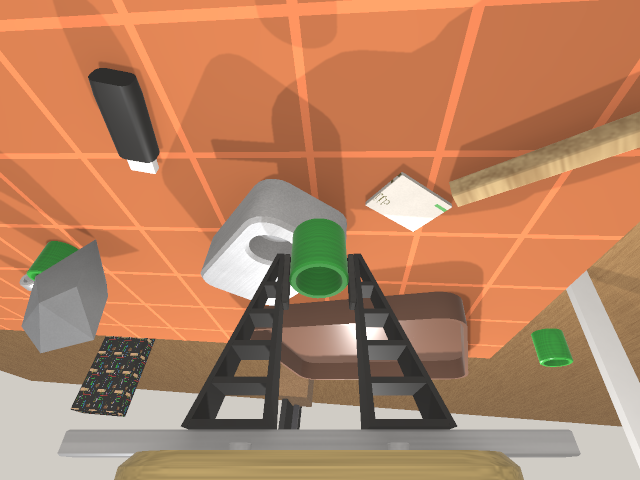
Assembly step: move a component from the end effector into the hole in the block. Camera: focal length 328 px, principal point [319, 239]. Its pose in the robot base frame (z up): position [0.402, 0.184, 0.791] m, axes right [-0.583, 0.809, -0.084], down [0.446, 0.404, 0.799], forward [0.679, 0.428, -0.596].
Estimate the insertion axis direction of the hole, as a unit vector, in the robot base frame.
[0.00, 0.00, -1.00]

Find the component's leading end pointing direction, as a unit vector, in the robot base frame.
[0.17, 0.02, -0.99]

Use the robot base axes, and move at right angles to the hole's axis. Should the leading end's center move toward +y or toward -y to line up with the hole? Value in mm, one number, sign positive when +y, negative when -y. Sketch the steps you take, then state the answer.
Move to the right ≈ -19.4 mm, along [-0.45, 0.89, 0.00]
Move away from the viewer ≈ 22.8 mm, along [0.89, 0.45, 0.00]
y: -19.4 × 0.89 + 22.8 × 0.45 = -7.0 mm
Answer: -7.0

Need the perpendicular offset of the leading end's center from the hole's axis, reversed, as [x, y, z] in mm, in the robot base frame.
[29.1, -7.0, 0.0]

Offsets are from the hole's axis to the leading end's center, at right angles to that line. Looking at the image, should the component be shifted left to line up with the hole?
Yes

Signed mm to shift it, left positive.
19.4 mm

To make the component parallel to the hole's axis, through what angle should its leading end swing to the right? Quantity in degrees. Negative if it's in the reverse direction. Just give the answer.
3

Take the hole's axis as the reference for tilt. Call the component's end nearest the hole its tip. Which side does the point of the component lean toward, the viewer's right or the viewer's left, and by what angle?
The viewer's left, 3°

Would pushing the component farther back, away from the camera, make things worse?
No

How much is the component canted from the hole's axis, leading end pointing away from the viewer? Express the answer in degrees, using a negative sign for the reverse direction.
9

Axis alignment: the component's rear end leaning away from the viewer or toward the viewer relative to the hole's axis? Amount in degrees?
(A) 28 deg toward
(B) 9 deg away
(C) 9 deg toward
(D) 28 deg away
C

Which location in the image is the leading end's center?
[318, 238]

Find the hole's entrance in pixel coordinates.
[271, 251]

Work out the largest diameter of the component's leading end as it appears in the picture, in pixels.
52

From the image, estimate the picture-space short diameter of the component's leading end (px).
37

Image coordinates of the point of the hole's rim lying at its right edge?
[294, 255]

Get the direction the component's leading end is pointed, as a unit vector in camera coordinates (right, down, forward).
[0.00, -0.70, 0.71]

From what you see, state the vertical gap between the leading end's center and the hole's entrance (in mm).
4.9

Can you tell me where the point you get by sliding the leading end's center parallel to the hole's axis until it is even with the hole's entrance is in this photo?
[319, 228]
